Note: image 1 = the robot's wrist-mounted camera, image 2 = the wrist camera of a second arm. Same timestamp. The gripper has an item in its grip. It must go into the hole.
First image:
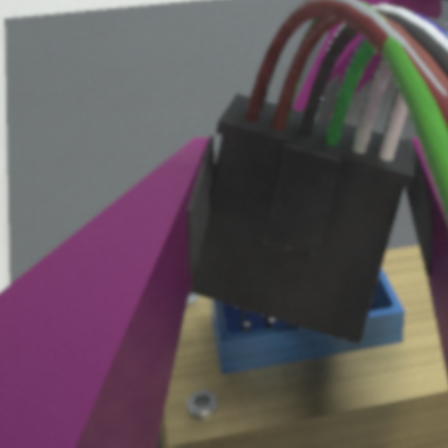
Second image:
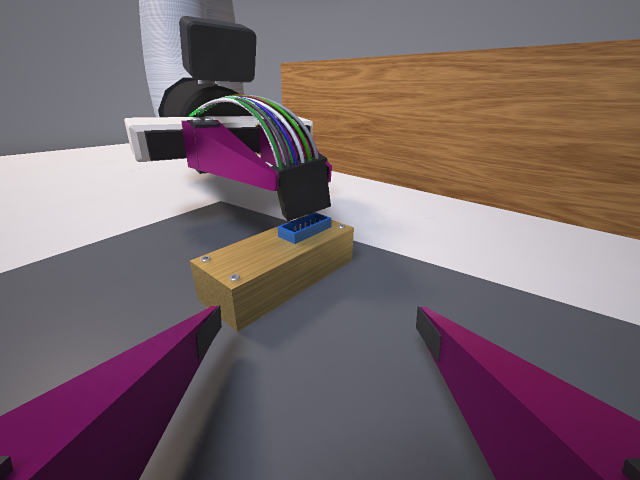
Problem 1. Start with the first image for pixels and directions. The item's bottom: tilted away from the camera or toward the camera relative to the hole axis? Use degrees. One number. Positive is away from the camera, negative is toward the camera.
-2

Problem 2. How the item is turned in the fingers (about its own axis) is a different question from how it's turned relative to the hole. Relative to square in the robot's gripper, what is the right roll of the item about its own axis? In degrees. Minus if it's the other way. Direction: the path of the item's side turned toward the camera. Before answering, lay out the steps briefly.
Across its bottom, its midline runs from (196, 273) to (363, 323)
Square in the fingers, that would run from (193, 281) to (363, 314)
So it's rolled about 9° left
Answer: -9

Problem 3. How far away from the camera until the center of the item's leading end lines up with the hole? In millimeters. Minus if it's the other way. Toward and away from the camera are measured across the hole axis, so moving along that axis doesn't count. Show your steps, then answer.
The first image: bottom at (279, 298), hole at (305, 297)
The second image: bottom at (306, 210), hole at (305, 222)
Let g be the gap along the axis, d the offset away from the first image's camera, and s the offset to the right in the first image
s ≈ -4.4 mm
In the first image it looks -0.1 mm out along the axis: 0.77 g + 0.63 d + 0.01 s = -0.1
In the second image it looks 6.9 mm out along the axis: 0.92 g - 0.33 d - 0.21 s = 6.9
Solving: g = 4.5 mm, d = -5.6 mm
Answer: 5.6

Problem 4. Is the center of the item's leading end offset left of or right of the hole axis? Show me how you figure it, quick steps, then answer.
Bottom at (279, 298), hole at (305, 297)
Gap along the axis ≈ 4.5 mm
Pushed straight in, it lands at (278, 321)
Its miss has a component of 26.3 px left
Scale that way ≈ 5.96 px/mm
Offset = 26.3 / 5.96 = 4.4 mm
Answer: Left

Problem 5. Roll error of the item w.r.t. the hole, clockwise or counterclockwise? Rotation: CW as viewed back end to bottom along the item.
Clockwise

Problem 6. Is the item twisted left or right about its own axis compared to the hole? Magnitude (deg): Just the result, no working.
Left, 24°

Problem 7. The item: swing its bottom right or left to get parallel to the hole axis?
Right

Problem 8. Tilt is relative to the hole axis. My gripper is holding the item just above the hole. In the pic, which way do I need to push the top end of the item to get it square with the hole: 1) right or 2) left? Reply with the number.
2
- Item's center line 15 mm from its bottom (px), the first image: (299, 217)
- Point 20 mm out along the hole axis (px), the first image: (308, 194)
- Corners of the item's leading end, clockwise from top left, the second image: (281, 214), (323, 199), (331, 206), (287, 221)
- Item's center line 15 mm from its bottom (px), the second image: (302, 187)
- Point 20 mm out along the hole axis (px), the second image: (305, 188)
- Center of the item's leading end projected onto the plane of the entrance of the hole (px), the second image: (306, 217)
